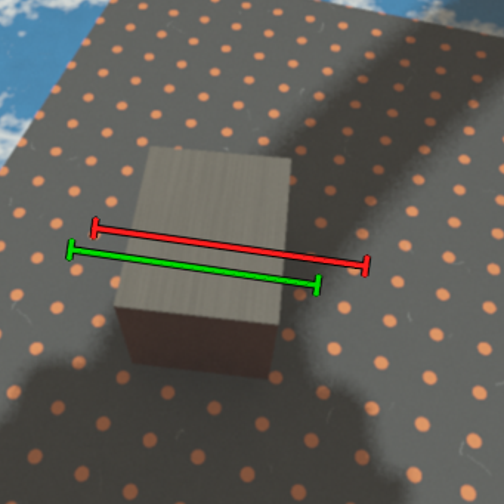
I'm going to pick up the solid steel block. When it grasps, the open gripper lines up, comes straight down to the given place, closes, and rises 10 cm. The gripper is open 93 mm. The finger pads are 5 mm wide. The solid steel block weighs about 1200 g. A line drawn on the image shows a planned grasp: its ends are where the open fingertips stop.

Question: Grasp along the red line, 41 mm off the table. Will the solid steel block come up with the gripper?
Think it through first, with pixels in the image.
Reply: Open fingertips: (94, 228) and (365, 266)
Way in: clear.
The fingers overlap it by 9 mm from their tips.
Width at the pads: 50 mm
Once gripped, the pads press on it head-on.
Weight: about 1200 g
Center of mass: (209, 263), 2 mm horizontally from the middle of where it's gripped
The pads can hold that.
Answer: Yes
